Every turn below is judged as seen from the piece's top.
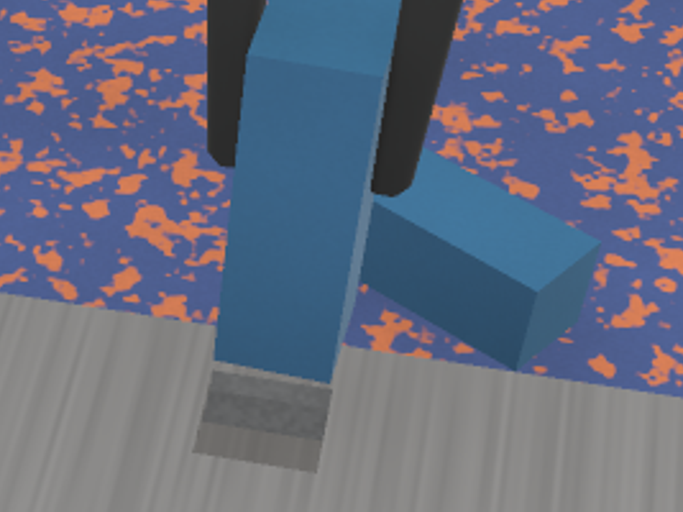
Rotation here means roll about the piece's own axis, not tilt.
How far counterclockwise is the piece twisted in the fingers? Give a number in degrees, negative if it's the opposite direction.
0
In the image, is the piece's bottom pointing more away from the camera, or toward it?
away
